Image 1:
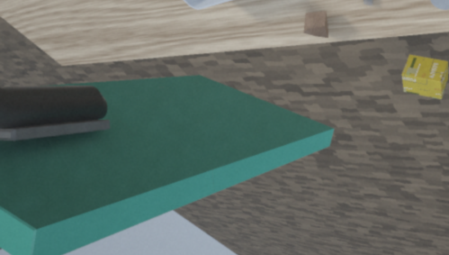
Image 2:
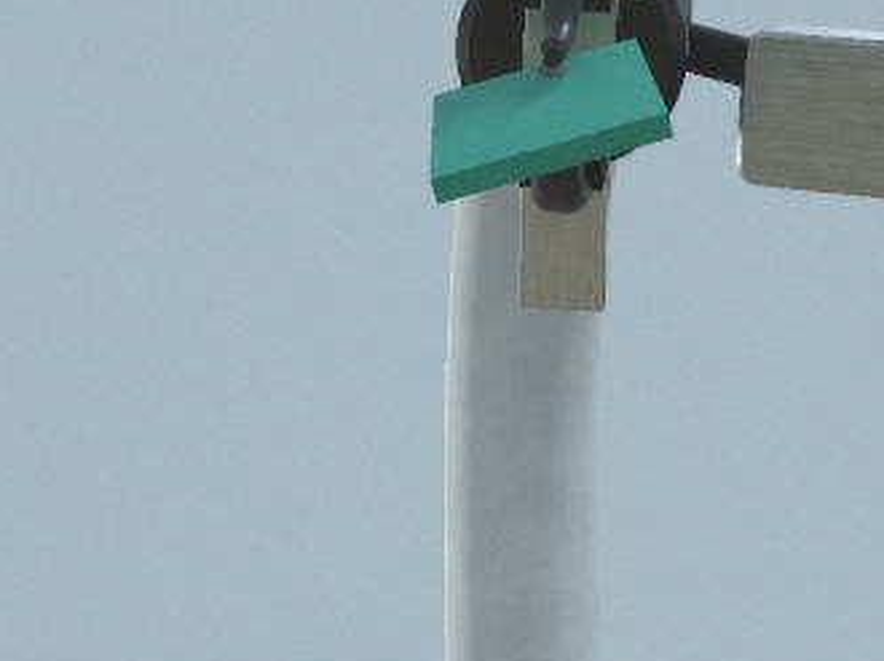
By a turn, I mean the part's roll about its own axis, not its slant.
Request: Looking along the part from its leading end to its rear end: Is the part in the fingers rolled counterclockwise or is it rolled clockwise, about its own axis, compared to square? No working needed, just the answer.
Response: Counterclockwise

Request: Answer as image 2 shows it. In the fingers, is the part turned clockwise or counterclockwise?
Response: Counterclockwise

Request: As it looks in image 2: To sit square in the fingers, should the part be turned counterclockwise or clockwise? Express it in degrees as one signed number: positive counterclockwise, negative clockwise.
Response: -18

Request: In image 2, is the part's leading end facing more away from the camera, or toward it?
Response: Toward

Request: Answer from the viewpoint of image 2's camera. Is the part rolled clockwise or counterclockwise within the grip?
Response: Counterclockwise
